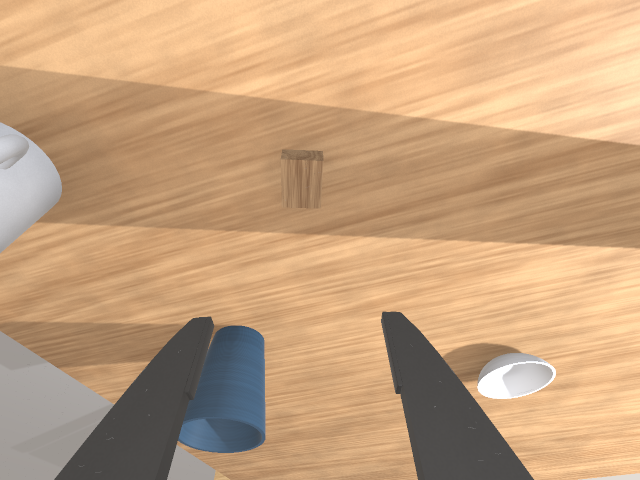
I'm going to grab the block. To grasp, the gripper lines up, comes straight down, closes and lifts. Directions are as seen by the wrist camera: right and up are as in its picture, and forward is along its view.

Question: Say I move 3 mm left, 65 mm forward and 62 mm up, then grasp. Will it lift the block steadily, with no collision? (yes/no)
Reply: no

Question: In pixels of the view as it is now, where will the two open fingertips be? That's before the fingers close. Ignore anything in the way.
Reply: (243, 193) and (356, 189)

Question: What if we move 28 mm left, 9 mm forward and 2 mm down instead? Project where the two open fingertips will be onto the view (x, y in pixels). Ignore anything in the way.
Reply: (155, 319) and (313, 315)

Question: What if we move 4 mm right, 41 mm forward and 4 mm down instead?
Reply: (244, 310) and (373, 306)

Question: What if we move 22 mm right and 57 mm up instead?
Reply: (266, 183) and (434, 178)

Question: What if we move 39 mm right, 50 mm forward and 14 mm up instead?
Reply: (310, 274) and (433, 270)
